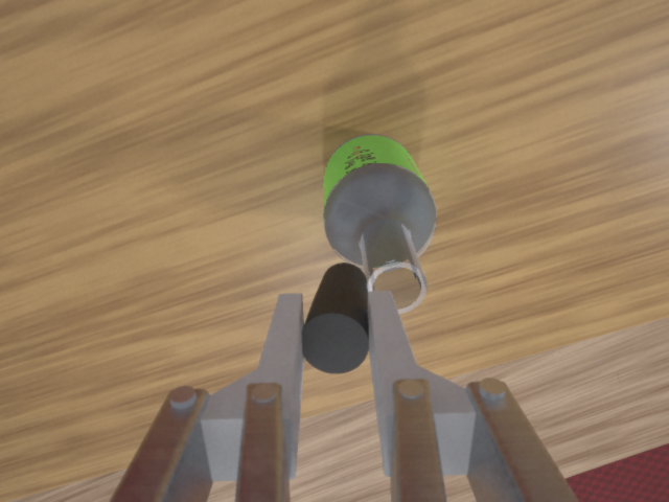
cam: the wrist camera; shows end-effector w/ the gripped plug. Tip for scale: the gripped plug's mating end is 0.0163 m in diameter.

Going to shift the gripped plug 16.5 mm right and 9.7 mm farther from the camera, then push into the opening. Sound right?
Not yet. Swing the gripped plug's tail end 5 deg right and 6 deg farther from the camera, pivoting on its tip. Then make that move, and slide it straight in.
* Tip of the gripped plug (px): (344, 283)
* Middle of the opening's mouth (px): (396, 288)
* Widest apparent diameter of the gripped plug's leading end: 45 px
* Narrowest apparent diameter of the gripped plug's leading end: 41 px
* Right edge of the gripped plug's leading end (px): (367, 280)
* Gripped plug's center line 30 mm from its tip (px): (336, 332)
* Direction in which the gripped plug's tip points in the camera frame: [0.09, -0.35, 0.93]
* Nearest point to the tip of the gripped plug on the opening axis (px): (400, 301)
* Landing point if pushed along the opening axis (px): (343, 271)
